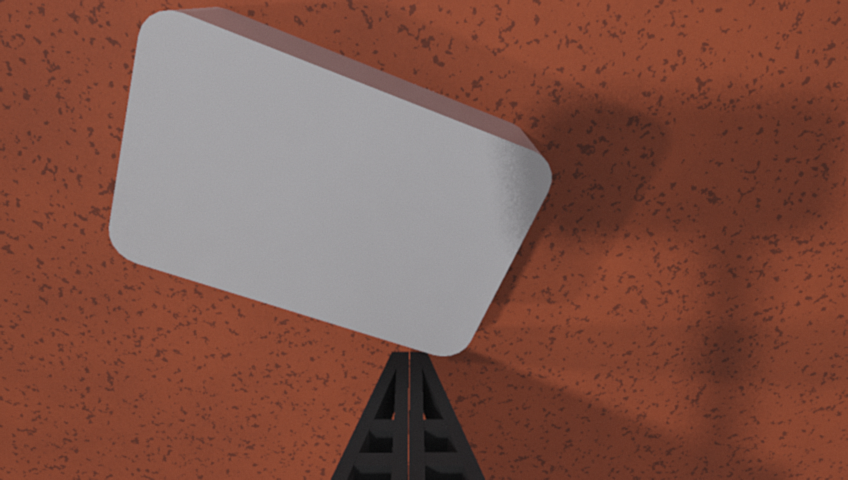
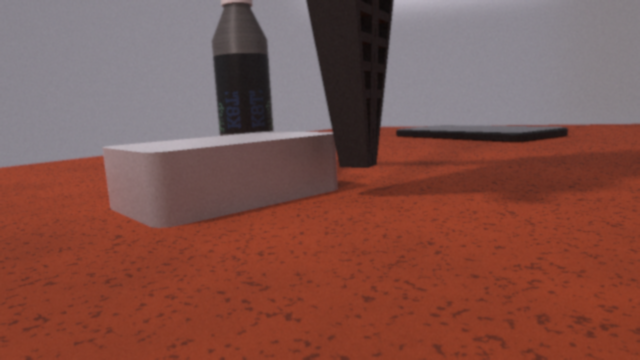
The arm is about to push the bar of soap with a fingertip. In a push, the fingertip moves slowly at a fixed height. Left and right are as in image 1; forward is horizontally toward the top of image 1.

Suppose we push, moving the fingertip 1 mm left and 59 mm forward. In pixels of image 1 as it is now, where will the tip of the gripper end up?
[402, 166]

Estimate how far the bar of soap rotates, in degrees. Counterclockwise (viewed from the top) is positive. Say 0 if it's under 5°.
39
